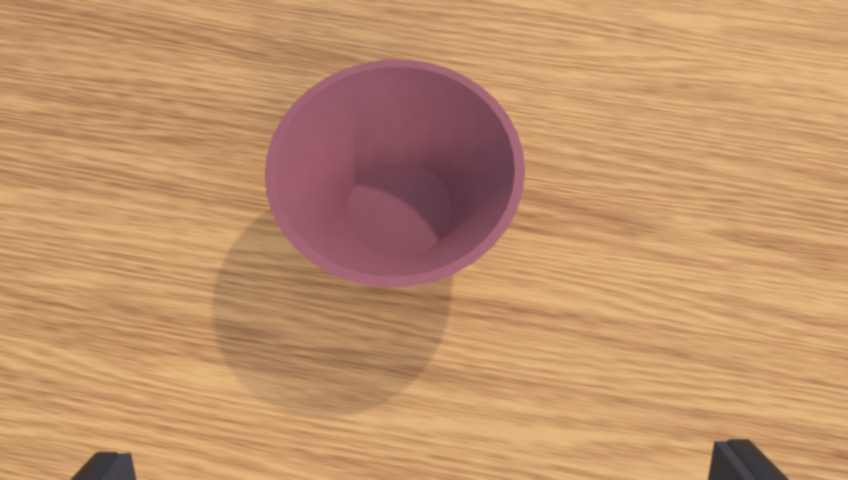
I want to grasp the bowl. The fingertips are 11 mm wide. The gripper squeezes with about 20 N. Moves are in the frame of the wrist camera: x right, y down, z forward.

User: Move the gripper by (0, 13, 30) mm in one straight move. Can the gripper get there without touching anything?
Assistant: Yes

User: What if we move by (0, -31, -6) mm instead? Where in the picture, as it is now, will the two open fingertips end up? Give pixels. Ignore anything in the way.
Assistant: (119, 317) and (726, 306)

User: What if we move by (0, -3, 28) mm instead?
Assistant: (196, 415) and (650, 406)

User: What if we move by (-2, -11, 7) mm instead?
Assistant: (144, 404) and (682, 393)
